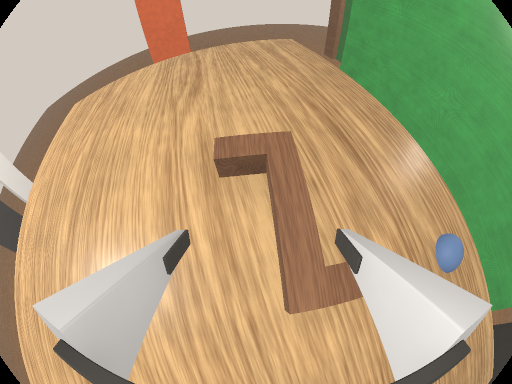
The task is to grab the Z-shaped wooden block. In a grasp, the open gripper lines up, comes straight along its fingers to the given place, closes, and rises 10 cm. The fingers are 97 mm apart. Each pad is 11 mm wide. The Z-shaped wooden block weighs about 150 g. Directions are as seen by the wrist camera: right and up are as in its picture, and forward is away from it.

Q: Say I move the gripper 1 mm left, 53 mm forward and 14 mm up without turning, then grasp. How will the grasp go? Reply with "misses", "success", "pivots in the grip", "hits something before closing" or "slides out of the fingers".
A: success

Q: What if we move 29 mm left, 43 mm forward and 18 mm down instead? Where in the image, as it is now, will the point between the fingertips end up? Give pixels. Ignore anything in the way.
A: (227, 245)

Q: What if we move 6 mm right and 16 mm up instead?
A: (272, 213)

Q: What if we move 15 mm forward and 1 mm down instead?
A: (261, 235)

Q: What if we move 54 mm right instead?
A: (341, 235)

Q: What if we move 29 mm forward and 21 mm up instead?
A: (261, 202)

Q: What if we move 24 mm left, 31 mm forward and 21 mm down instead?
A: (231, 253)
